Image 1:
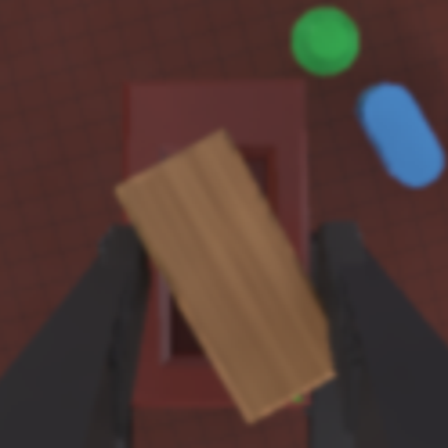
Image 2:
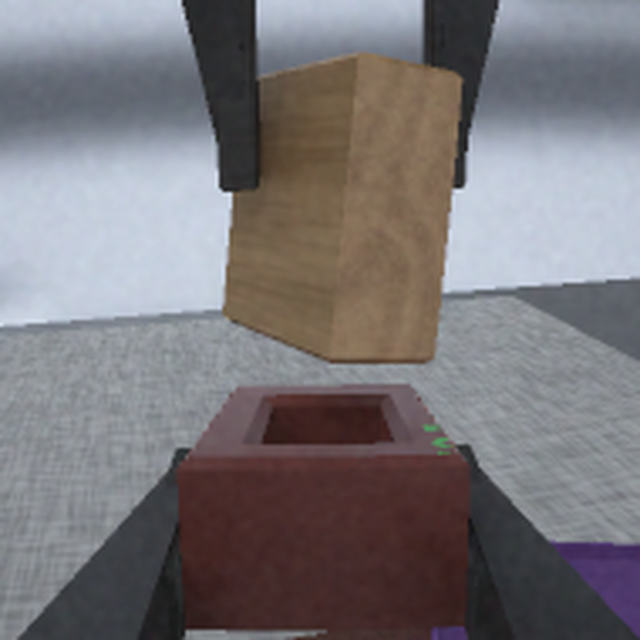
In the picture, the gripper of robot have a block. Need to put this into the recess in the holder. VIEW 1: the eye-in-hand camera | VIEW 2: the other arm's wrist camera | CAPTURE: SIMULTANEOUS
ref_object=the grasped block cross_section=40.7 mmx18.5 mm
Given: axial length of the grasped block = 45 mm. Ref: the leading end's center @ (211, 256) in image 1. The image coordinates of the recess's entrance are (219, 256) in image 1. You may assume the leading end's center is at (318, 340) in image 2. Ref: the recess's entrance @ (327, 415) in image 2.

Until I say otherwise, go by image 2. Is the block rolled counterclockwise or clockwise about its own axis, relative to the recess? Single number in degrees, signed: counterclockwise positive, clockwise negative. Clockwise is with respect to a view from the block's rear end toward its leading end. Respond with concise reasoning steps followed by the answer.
Across its leading end, its midline runs from (273, 339) to (360, 341)
Matched to the recess, that would run from (268, 335) to (367, 345)
So it's rolled about 29° counterclockwise
Final answer: +29
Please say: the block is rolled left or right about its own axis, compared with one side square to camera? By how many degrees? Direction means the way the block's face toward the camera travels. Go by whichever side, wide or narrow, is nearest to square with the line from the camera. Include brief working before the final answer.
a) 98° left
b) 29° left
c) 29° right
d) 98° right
Across its leading end, its midline runs from (273, 339) to (360, 341)
Square to the camera, that would run from (268, 335) to (367, 345)
So it's rolled about 29° right
Final answer: c
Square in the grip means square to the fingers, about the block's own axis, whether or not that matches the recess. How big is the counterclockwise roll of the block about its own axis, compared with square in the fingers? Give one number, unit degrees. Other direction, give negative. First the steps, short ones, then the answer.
Across its leading end, its midline runs from (273, 339) to (360, 341)
Square in the fingers, that would run from (268, 335) to (367, 345)
So it's rolled about 28° counterclockwise
Final answer: +28
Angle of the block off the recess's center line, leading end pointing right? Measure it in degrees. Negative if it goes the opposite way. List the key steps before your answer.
Leading end at (318, 340)
30 mm back along its center line: (335, 161)
If it were straight, that would be at (315, 161)
The difference has a component of 20.0 px right
At about 6.02 px/mm, that's 20.0 / 6.02 = 3.3 mm
Its rear end leans asin(3.3 / 30) = 6° that way, so its leading end points left
Final answer: -6
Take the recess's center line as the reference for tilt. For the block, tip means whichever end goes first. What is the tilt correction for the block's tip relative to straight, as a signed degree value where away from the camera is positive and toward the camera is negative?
-4°
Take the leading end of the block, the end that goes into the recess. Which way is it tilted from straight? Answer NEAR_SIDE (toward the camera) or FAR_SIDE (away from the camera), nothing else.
FAR_SIDE
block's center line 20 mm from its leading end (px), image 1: (221, 265)
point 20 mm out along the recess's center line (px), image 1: (217, 258)
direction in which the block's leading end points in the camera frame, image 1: [-0.09, 0.15, 0.98]
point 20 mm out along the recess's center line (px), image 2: (325, 296)
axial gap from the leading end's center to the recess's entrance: 12.7 mm
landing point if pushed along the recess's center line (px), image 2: (319, 415)
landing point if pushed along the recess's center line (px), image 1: (212, 255)
